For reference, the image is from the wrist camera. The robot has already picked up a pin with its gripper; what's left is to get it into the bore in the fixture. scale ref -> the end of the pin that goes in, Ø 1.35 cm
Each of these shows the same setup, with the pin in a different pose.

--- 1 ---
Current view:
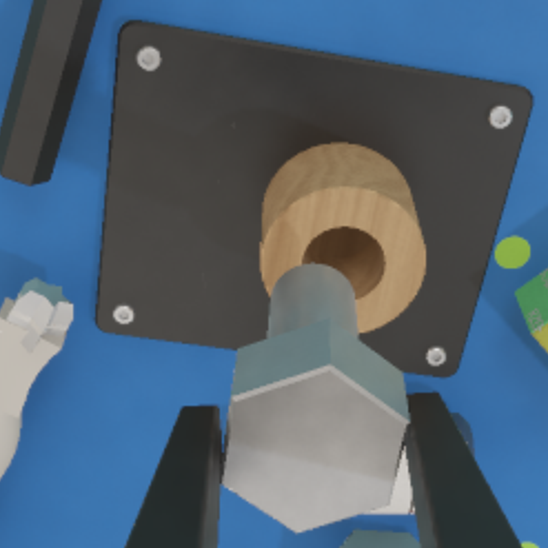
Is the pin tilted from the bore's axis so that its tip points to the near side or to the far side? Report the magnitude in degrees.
3 deg to the far side
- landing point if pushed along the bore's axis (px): [311, 269]

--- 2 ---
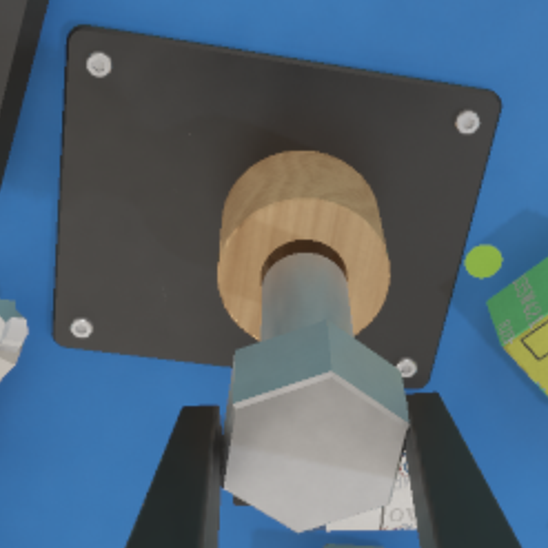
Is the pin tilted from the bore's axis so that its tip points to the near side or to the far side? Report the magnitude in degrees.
0 deg
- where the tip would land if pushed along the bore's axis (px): [304, 278]

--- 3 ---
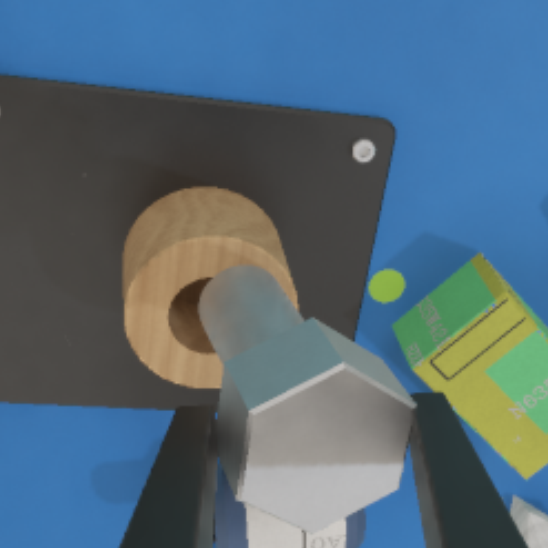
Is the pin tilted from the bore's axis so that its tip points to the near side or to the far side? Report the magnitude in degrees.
0 deg
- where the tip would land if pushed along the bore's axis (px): [239, 296]

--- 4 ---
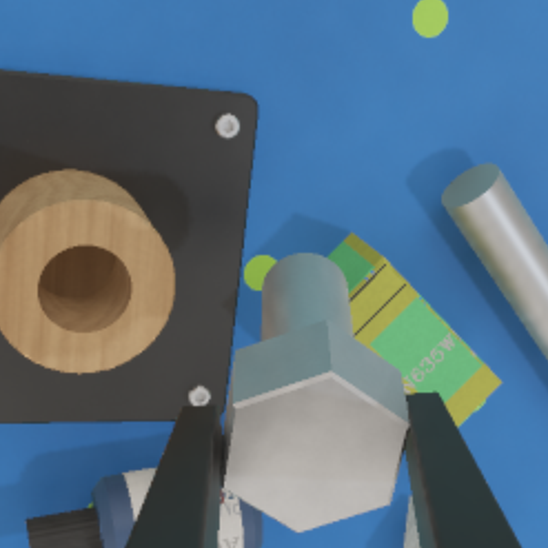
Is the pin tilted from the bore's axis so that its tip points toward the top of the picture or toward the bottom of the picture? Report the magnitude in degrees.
9 deg up
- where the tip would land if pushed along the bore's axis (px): [294, 280]

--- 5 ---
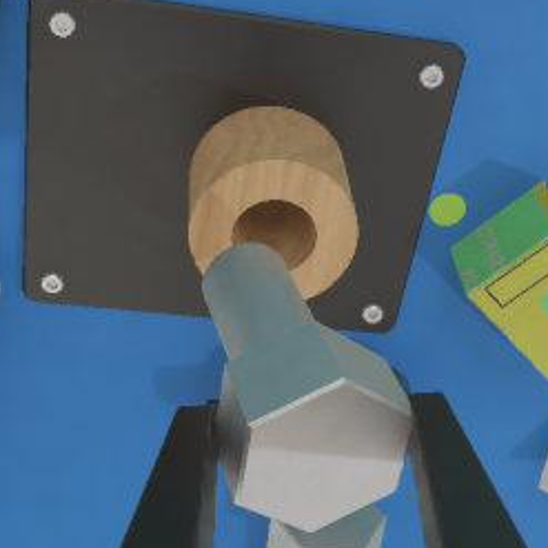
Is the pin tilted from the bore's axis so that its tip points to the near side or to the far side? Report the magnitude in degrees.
0 deg
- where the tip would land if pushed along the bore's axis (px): [242, 240]

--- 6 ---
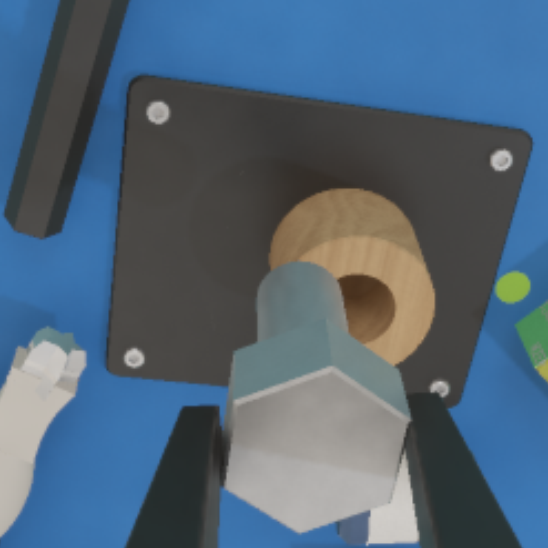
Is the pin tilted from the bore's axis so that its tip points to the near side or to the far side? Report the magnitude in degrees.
3 deg to the far side
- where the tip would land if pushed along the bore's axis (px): [295, 268]

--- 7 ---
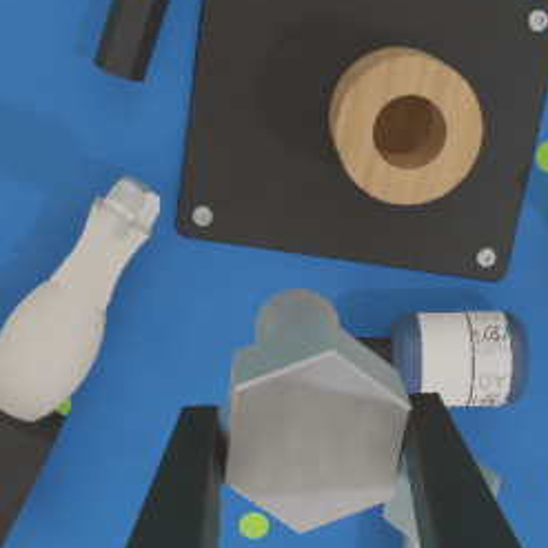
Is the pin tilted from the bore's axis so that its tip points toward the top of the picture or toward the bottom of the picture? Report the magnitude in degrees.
0 deg
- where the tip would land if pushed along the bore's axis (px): [290, 261]

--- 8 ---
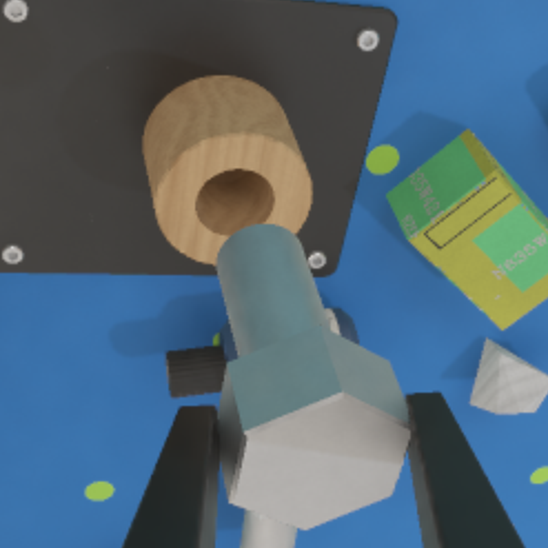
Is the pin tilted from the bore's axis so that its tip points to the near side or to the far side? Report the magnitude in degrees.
0 deg
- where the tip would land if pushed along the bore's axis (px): [231, 168]
